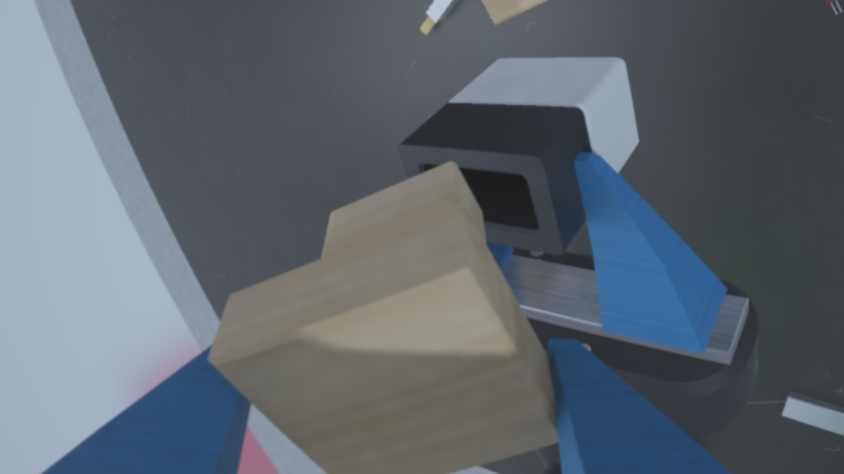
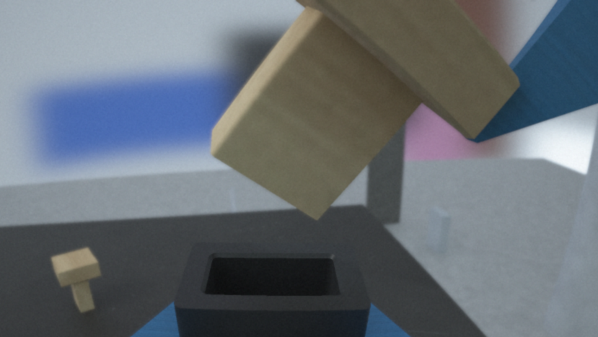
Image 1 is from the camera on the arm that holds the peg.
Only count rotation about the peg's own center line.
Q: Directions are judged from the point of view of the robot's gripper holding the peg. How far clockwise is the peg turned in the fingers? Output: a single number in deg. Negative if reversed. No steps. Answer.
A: -28.8
